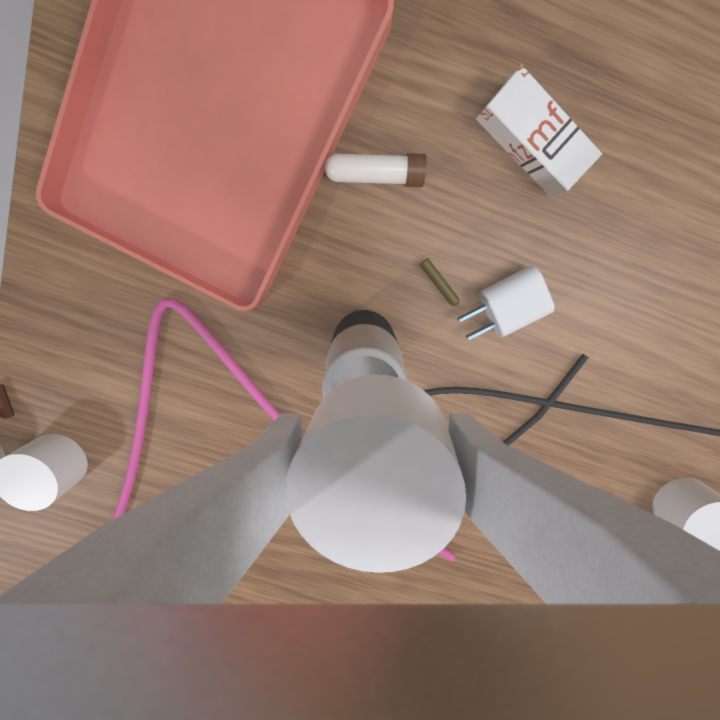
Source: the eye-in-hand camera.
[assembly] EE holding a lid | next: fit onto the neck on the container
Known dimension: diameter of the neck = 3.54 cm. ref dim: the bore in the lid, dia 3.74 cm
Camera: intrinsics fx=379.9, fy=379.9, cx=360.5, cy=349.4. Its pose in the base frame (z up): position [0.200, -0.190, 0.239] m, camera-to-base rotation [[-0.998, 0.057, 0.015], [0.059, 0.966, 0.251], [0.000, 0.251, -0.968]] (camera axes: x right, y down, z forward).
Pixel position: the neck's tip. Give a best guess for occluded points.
(365, 390)

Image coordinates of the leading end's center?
(378, 439)

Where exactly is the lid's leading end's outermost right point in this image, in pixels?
(448, 438)

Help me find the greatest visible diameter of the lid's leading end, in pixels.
138 px

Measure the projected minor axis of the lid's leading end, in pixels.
124 px

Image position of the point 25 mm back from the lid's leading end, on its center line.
(374, 491)

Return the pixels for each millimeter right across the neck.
2.5

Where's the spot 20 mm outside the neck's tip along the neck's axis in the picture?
(366, 410)

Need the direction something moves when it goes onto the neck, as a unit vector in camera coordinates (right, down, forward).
[0.00, -0.25, 0.97]

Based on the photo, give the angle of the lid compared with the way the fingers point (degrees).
7°

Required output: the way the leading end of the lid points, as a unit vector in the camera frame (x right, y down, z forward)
[0.08, -0.25, 0.96]

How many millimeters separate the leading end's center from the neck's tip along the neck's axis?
43.8 mm

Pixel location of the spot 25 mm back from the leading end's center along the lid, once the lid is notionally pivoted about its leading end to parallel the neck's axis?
(383, 491)

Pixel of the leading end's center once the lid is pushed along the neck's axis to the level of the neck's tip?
(373, 388)

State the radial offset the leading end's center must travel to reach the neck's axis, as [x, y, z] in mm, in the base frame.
[3.3, 0.8, 0.0]

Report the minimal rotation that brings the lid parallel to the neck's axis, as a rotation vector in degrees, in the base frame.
[0, -5, 0]

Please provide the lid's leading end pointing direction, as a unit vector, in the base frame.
[-0.08, 0.00, -1.00]

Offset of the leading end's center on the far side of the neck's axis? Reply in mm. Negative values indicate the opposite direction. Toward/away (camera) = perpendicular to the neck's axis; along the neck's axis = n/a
-0.7

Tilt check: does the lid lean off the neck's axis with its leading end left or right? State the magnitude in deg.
Right, 5°

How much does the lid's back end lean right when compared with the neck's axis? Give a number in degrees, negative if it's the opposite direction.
-5

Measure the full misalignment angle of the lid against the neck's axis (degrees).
5°
